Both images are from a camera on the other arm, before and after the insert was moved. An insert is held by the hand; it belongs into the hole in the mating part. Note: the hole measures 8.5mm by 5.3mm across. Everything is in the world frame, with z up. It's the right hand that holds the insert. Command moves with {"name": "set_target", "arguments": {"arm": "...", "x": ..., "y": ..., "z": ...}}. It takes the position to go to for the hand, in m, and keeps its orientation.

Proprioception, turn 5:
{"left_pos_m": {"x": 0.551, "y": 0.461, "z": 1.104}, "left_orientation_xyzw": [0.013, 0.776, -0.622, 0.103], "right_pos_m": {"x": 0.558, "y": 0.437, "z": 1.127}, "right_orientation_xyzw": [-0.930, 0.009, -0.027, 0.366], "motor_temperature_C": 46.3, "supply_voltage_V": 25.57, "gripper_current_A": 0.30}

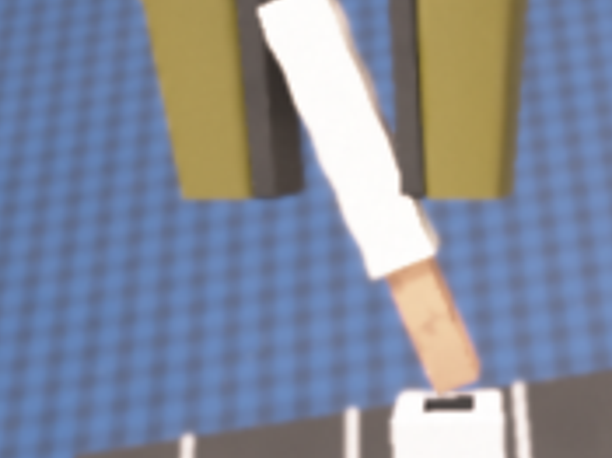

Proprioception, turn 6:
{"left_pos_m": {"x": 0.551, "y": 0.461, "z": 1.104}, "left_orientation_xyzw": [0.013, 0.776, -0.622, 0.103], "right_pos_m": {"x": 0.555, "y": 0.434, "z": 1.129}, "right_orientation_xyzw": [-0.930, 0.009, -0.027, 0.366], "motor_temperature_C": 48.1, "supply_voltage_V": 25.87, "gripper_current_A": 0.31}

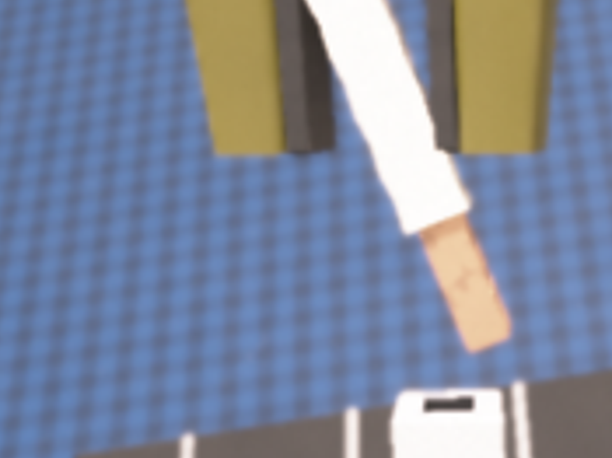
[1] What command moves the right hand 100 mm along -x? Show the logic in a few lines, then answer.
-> Now at {"x": 0.555, "y": 0.434, "z": 1.129}
Move by {"x": -0.100, "y": 0.000, "z": 0.000}
x: 0.555 - 0.100 = 0.455
y: 0.434 + 0.000 = 0.434
z: 1.129 + 0.000 = 1.129
Final answer: {"name": "set_target", "arguments": {"arm": "right", "x": 0.455, "y": 0.434, "z": 1.129}}
